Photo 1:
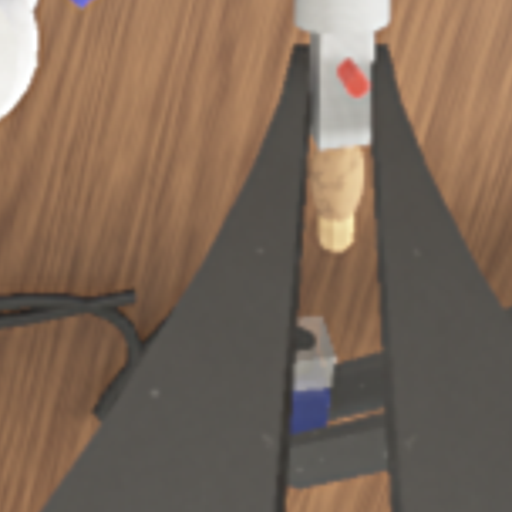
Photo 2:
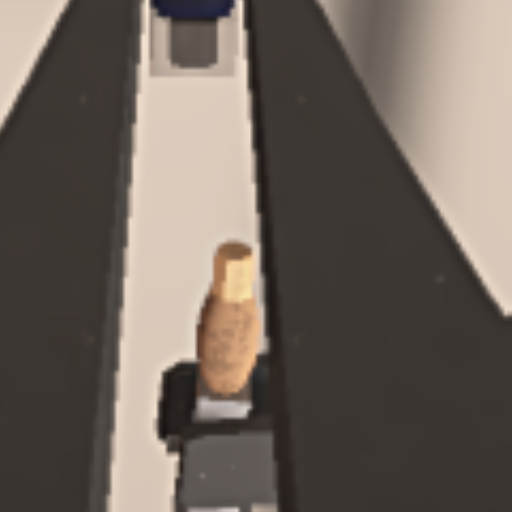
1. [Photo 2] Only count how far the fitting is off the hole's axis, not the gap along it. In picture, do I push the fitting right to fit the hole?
No
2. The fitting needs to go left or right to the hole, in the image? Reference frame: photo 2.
Left
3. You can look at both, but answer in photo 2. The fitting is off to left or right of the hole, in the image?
Right
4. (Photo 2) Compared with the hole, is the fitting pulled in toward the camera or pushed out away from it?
Pulled in
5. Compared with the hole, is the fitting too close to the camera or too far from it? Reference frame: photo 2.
Too close
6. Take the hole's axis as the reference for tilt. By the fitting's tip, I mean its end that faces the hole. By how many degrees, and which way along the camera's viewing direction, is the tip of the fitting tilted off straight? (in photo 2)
2° toward the camera
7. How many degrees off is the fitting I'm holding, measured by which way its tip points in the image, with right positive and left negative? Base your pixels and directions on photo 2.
4°
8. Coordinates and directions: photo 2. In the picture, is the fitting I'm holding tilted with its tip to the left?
No
